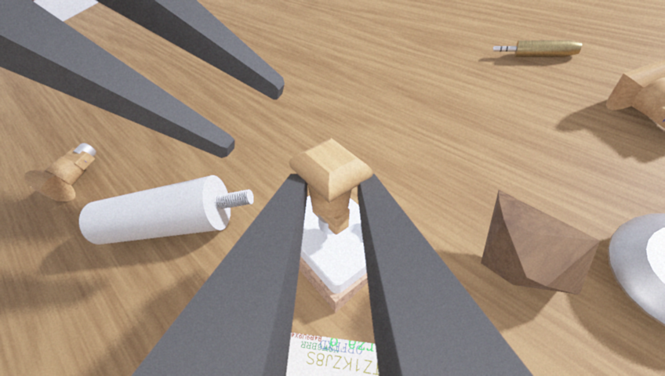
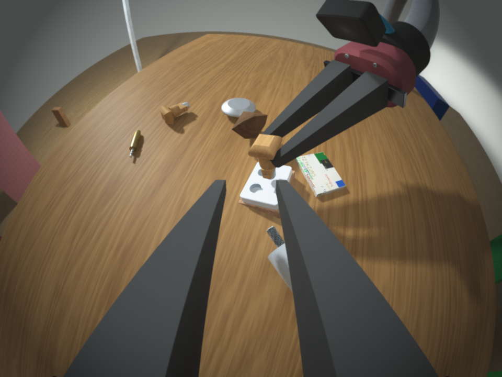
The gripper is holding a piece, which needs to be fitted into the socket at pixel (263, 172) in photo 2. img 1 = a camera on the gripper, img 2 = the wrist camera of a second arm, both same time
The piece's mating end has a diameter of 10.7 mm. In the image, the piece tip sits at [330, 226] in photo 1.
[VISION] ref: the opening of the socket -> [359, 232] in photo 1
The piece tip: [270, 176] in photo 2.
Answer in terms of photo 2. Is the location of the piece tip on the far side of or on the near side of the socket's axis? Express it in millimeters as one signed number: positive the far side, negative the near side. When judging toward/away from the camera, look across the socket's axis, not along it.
-12.4
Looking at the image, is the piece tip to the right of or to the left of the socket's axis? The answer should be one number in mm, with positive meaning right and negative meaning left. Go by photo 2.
+6.1
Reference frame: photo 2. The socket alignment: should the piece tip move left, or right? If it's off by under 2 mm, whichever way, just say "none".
Left
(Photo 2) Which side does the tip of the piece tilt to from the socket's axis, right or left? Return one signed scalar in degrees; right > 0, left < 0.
-1
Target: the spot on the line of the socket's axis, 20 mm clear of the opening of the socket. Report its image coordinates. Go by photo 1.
[362, 203]
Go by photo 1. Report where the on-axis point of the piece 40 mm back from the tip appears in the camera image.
[330, 158]
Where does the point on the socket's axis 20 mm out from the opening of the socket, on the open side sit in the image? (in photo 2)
[260, 157]
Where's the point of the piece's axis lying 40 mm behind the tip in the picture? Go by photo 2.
[264, 141]
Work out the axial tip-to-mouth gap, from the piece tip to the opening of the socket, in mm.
5.7 mm
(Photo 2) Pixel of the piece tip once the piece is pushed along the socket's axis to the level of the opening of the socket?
[271, 180]
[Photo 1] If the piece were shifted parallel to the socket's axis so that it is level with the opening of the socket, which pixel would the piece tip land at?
[330, 234]
